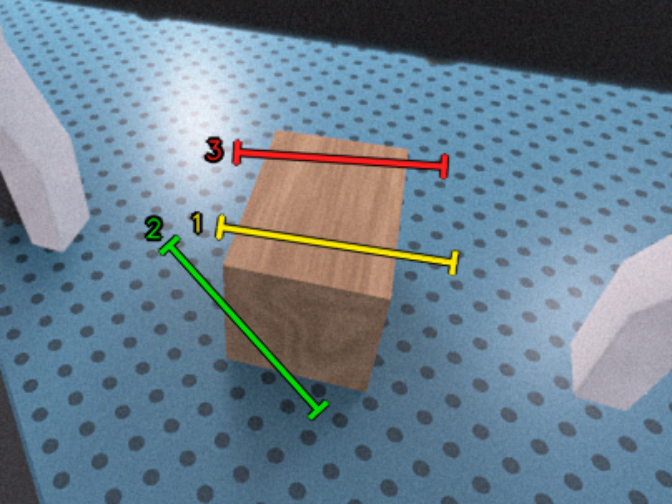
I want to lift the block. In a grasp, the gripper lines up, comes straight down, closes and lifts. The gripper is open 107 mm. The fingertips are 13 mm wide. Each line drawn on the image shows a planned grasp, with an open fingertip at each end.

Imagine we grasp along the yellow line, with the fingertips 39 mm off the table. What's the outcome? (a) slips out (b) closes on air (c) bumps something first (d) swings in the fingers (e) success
e
